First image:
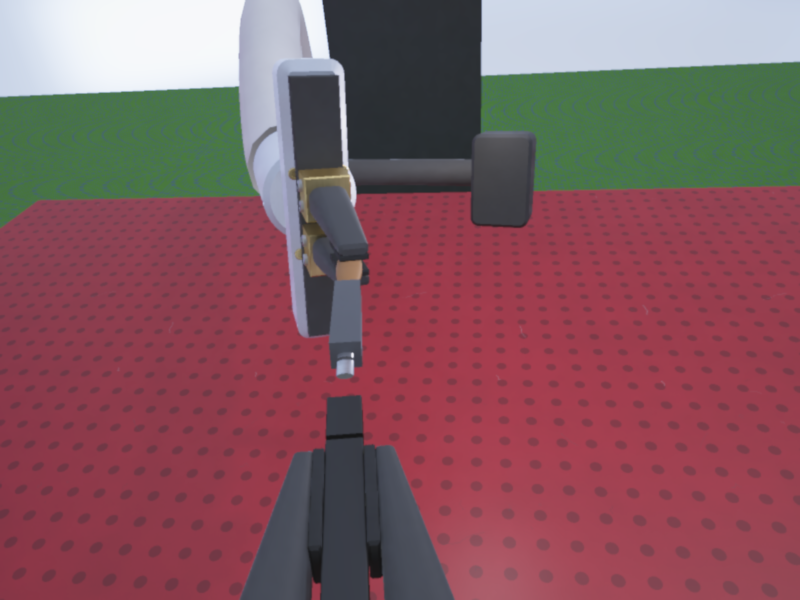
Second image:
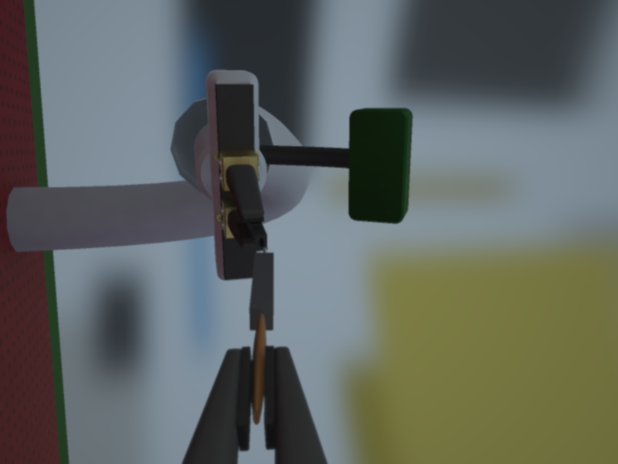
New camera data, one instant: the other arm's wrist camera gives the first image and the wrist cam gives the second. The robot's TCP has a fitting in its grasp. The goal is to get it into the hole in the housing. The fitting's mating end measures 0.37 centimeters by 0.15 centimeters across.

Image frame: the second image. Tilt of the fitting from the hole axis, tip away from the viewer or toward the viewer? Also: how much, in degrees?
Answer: Away, 4 deg
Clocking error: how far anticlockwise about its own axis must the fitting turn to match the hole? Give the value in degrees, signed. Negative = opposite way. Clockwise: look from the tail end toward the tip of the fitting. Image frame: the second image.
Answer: 0
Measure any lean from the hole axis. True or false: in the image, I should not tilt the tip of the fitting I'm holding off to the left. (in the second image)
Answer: False
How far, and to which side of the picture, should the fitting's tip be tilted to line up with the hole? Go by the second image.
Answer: 9° to the left
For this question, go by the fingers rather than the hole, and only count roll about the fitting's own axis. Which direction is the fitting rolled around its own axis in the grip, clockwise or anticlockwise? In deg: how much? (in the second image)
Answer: Clockwise, 2 deg
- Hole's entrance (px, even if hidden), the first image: (344, 404)
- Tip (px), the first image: (344, 376)
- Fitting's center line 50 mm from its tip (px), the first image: (348, 287)
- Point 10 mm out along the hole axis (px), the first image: (344, 372)
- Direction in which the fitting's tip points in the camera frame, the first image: [0.07, 0.39, -0.92]
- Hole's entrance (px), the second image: (261, 242)
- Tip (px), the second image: (265, 251)
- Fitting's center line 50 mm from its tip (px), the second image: (261, 324)
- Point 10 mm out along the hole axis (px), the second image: (265, 253)
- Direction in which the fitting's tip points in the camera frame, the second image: [-0.07, -0.35, 0.93]
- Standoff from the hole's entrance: 8.7 mm
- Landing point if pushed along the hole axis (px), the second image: (261, 242)
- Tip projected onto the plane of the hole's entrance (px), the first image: (345, 404)
